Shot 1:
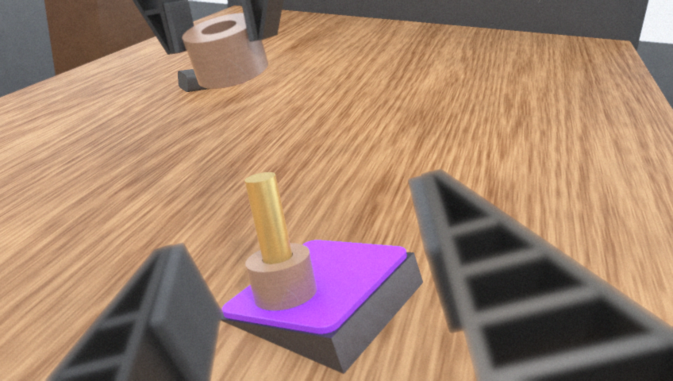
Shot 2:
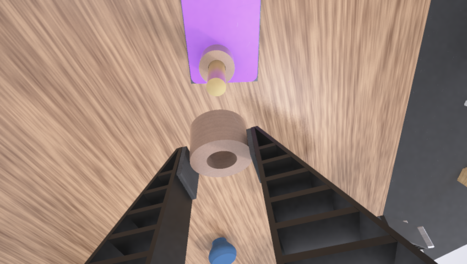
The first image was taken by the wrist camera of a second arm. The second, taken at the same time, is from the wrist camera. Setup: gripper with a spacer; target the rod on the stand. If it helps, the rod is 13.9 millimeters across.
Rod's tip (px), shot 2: (216,87)
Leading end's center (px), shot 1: (233,72)
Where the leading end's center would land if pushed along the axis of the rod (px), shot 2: (218,92)
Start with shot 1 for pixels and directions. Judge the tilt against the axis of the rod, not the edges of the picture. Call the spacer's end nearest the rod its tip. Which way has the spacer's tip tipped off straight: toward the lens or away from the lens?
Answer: Away from the lens, by 13°.
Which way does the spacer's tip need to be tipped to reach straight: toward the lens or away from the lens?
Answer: Toward the lens, by 13°.
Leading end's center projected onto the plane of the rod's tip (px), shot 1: (257,180)
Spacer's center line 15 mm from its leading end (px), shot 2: (220,152)
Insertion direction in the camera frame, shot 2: [-0.03, -0.56, 0.83]
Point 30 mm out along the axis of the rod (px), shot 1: (245,111)
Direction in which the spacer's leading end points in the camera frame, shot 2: [-0.12, -0.73, 0.67]
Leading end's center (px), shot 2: (218,130)
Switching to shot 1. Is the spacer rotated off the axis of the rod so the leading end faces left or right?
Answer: Right
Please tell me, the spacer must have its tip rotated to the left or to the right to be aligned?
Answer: To the left.
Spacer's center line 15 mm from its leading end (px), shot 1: (222,38)
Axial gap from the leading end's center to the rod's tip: 47.6 mm
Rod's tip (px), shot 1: (260,177)
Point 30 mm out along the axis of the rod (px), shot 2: (215,107)
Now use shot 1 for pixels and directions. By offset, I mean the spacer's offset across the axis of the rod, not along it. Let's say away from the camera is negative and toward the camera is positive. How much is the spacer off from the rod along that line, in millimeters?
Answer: +4.1 mm
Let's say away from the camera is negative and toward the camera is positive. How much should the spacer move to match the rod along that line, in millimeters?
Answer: -4.1 mm
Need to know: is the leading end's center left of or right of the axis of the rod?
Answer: Left
